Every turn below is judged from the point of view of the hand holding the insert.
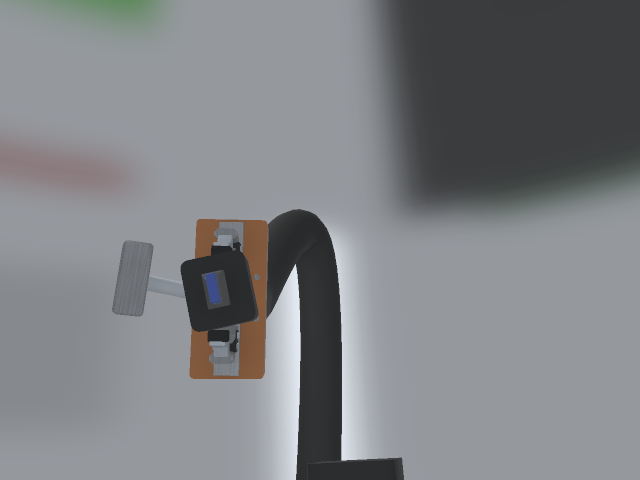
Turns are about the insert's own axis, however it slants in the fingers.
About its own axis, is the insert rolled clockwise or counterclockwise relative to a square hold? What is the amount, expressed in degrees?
13 degrees clockwise
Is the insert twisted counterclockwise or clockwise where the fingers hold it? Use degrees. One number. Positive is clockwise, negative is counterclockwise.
+13
